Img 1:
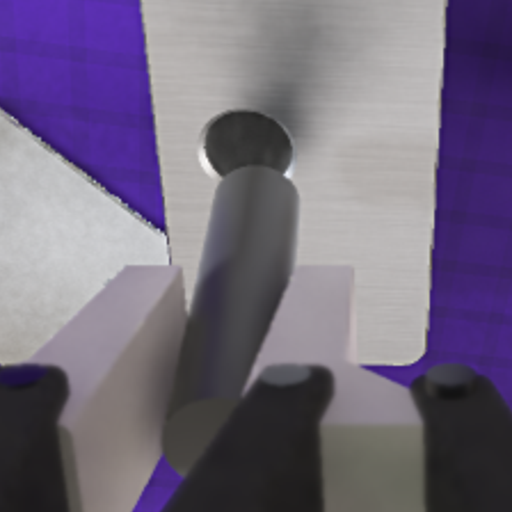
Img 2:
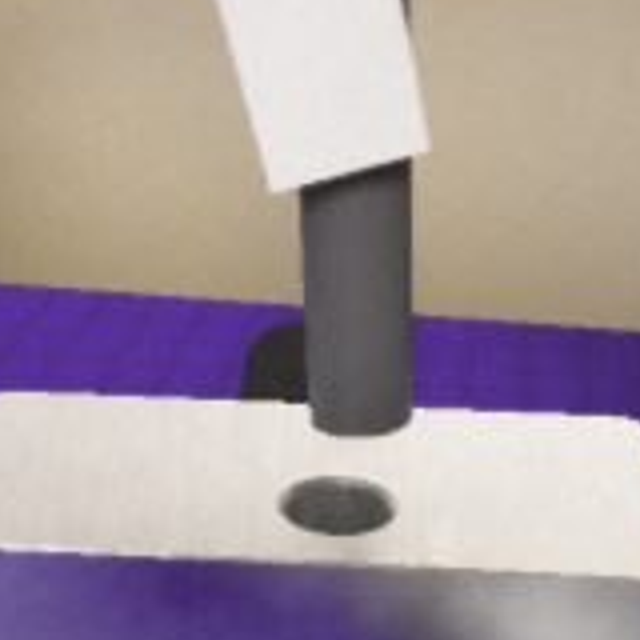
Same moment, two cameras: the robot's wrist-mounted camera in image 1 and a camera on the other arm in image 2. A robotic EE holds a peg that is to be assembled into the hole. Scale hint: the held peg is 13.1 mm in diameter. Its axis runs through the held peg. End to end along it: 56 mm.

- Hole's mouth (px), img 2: (338, 504)
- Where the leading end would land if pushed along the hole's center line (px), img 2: (356, 495)
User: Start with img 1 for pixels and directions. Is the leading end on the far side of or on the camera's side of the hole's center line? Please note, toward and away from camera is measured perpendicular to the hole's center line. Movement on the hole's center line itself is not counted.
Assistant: Far side
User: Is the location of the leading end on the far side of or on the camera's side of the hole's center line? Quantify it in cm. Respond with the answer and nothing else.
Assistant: Far side, 0.16 cm
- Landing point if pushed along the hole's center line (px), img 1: (266, 166)
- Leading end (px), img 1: (257, 204)
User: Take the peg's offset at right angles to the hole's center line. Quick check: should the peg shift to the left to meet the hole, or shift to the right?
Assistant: It should shift to the left.
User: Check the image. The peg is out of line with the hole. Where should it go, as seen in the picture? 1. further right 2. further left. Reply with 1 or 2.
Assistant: 2
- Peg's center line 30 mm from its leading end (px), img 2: (354, 178)
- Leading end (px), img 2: (361, 417)
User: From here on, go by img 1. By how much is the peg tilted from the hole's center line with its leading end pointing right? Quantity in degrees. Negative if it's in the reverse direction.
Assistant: -2
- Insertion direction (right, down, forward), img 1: [-0.03, -0.60, 0.80]
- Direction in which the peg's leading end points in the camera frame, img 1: [-0.09, -0.54, 0.84]
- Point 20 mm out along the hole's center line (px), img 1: (229, 223)
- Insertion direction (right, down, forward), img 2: [0.00, 0.83, 0.56]
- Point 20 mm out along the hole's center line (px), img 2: (345, 362)
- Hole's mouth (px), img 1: (247, 152)
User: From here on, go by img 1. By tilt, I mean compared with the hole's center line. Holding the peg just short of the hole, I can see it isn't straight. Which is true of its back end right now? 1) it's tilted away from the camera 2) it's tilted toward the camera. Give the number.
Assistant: 2
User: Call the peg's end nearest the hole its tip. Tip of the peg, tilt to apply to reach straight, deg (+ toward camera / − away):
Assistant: 5°
